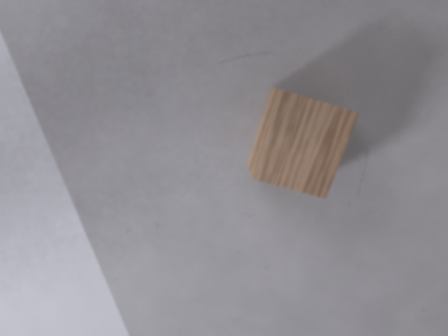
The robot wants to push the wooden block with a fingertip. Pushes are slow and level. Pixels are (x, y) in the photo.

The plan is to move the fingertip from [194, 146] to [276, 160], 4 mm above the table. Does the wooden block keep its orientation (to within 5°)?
No
